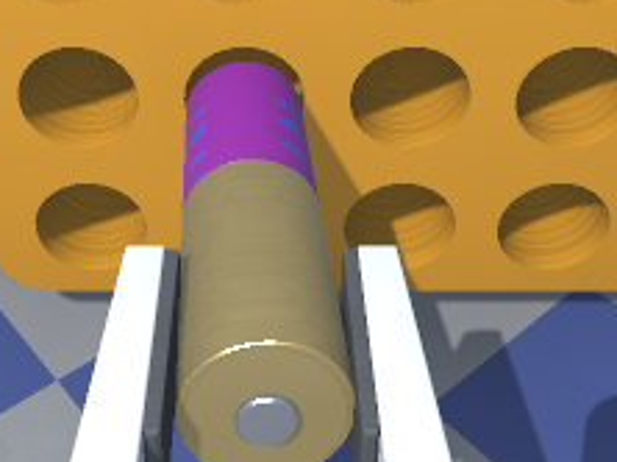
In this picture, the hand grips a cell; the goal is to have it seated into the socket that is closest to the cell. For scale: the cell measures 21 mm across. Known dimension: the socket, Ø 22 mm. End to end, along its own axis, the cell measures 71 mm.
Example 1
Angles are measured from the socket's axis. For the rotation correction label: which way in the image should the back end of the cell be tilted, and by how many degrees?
Left, 2.9°

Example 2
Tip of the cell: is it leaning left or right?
Left.

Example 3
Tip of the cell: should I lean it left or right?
Right.

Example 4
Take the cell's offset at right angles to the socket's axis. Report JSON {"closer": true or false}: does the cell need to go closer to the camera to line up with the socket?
{"closer": true}

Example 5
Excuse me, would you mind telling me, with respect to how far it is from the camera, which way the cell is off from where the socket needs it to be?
Too far from the camera

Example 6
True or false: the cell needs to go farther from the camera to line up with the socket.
False

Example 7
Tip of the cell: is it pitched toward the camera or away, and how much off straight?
Away, 5.1°

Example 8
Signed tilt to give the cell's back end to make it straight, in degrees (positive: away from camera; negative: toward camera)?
+5.1°

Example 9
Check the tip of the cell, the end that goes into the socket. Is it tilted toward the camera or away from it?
Away from it
